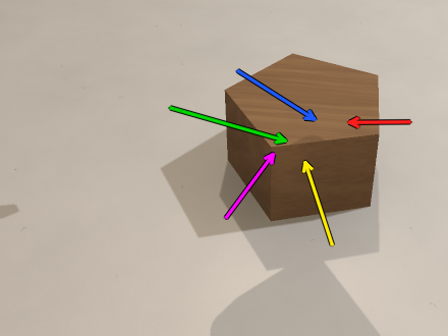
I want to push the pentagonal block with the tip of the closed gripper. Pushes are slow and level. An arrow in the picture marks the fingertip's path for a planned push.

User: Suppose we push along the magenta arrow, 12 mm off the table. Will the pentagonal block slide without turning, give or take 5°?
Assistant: No.
